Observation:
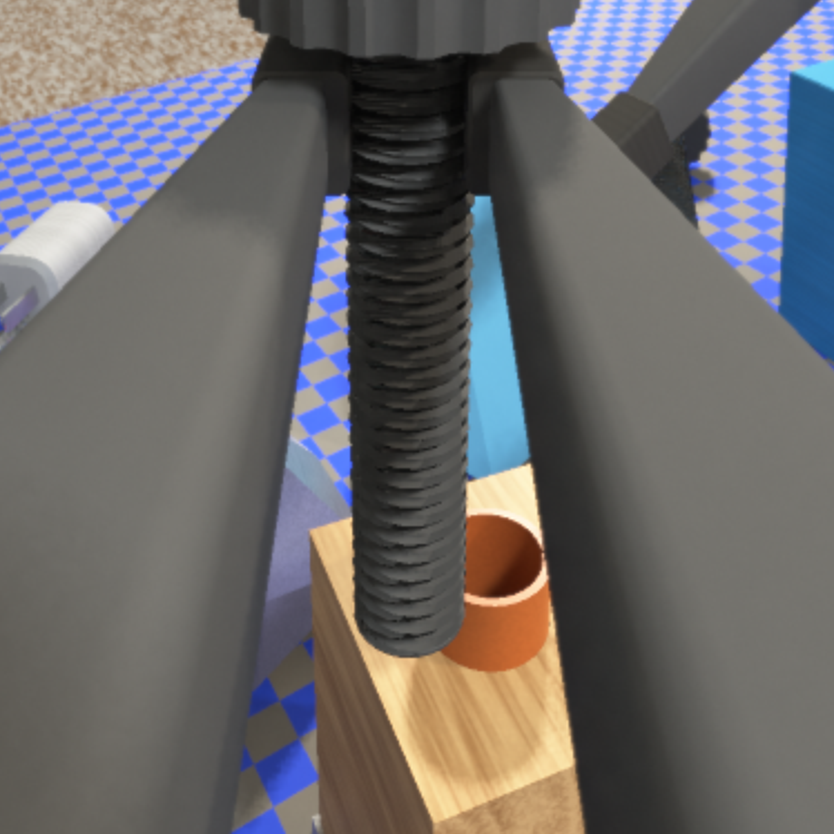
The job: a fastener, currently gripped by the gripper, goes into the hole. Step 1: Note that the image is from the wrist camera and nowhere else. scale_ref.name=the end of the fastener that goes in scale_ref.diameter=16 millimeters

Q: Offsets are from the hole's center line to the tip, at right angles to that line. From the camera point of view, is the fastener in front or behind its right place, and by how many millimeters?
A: In front, 13.6 mm
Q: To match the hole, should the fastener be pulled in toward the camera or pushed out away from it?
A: Pushed out
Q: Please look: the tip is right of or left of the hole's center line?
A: left
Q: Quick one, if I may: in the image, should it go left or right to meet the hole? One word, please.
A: right
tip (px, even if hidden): [409, 613]
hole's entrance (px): [488, 554]
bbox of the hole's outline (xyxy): [434, 514, 543, 598]
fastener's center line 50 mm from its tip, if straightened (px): [409, 302]
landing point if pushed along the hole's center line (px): [409, 626]
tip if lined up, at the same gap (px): [489, 542]
